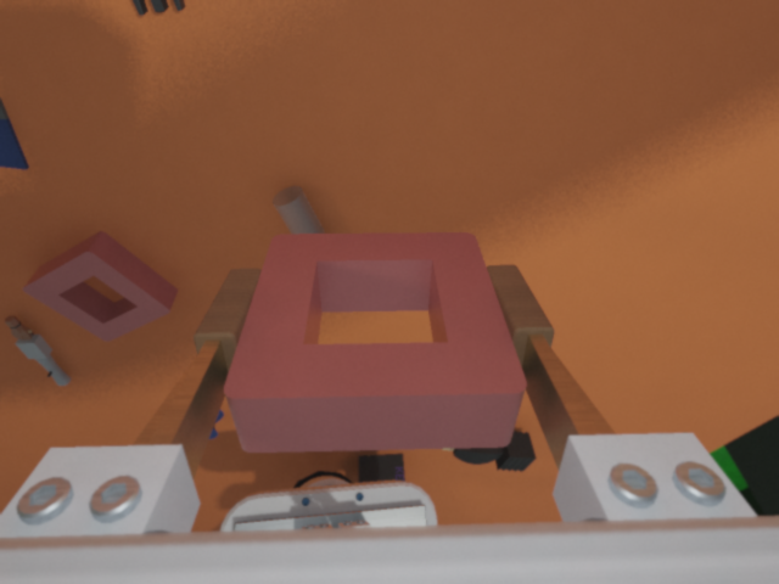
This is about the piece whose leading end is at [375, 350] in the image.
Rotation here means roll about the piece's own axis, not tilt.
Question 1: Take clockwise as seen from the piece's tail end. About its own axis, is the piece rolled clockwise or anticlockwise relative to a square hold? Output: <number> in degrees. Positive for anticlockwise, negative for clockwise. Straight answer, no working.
0
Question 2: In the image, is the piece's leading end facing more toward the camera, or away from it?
Away
